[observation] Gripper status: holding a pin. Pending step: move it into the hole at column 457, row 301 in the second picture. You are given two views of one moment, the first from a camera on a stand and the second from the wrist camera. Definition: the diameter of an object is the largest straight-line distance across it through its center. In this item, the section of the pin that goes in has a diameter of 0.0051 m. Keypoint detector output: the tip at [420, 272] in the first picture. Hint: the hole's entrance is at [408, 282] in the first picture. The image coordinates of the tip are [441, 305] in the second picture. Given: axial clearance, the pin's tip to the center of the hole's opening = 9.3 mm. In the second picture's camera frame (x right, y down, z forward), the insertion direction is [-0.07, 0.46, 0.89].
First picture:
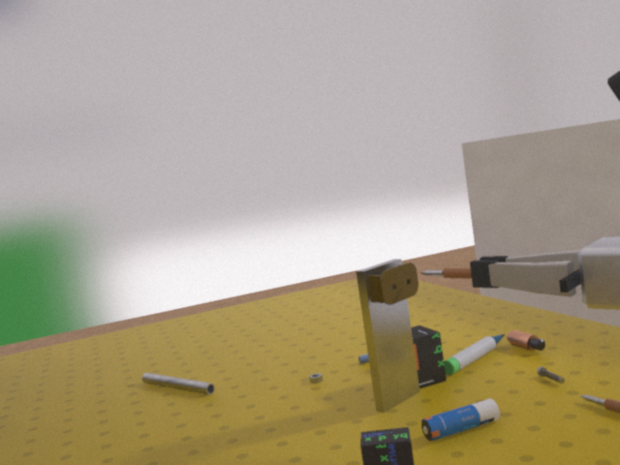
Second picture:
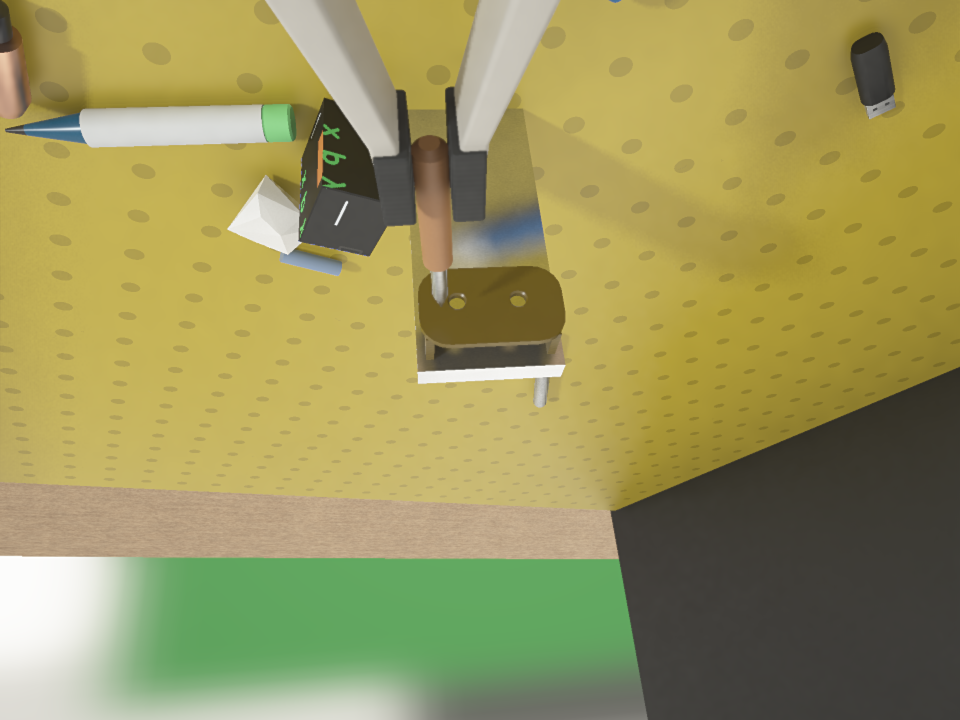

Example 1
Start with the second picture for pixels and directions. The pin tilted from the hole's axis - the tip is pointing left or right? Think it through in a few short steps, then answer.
Tip at [441, 305]
50 mm back along its center line: [434, 210]
If it were straight, that would be at [444, 209]
The difference has a component of 10.3 px left
At about 3.65 px/mm, that's 10.3 / 3.65 = 2.8 mm
Its back end leans asin(2.8 / 50) = 3° that way, so its tip points right
Answer: right

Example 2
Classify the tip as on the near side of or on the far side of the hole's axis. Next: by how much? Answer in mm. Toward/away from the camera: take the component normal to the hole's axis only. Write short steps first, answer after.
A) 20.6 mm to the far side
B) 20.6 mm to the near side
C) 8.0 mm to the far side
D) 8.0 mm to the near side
The second picture: tip at [441, 305], hole at [457, 301]
The first picture: tip at [420, 272], hole at [408, 282]
Let g be the gap along the axis, d the offset away from the second picture's camera, and s the offset to the right in the second picture
s ≈ -5.5 mm
In the second picture it looks -2.0 mm out along the axis: 0.53 g + 0.85 d + 0.02 s = -2.0
In the first picture it looks 10.0 mm out along the axis: 0.79 g + 0.08 d - 0.61 s = 10.0
Solving: g = 9.2 mm, d = -8.0 mm
Answer: D

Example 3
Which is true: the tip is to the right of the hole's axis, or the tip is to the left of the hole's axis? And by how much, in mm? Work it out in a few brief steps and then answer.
Tip at [441, 305], hole at [457, 301]
Gap along the axis ≈ 9.3 mm
Pushed straight in, it lands at [440, 319]
Its miss has a component of 15.5 px left
Scale that way ≈ 2.8 px/mm
Offset = 15.5 / 2.8 = 5.5 mm
Answer: left, 5.5 mm
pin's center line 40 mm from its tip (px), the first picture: [458, 273]
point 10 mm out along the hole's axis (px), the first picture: [417, 282]
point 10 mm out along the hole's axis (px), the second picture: [458, 285]
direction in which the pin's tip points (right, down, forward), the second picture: [-0.01, 0.45, 0.89]
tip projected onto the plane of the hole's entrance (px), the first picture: [412, 272]

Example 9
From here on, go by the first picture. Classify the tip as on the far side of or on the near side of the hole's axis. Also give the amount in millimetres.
far side, 4.5 mm

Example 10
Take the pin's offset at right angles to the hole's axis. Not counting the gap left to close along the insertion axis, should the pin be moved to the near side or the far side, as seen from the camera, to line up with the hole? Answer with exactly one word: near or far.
near
